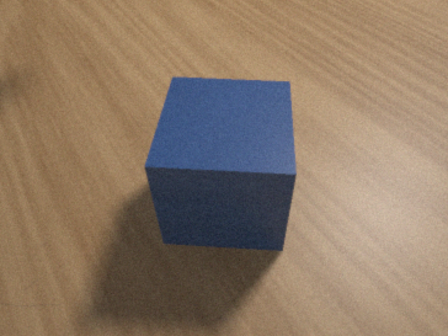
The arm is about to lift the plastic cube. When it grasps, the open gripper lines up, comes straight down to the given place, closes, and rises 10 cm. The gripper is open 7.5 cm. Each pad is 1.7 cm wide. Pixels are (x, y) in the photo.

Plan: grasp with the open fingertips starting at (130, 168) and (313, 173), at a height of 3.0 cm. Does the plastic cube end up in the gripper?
Yes
